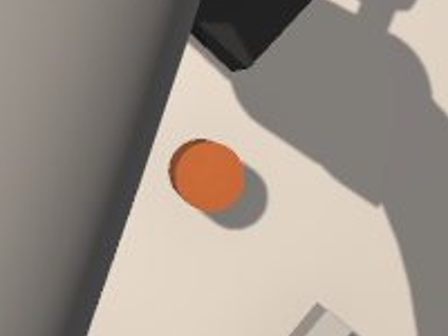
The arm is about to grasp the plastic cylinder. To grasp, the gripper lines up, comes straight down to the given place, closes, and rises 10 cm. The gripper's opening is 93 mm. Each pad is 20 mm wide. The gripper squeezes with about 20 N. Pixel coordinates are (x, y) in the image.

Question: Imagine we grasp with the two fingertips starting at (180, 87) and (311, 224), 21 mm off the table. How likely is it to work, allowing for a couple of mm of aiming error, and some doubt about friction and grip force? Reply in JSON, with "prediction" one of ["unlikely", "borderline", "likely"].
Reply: {"prediction": "borderline"}
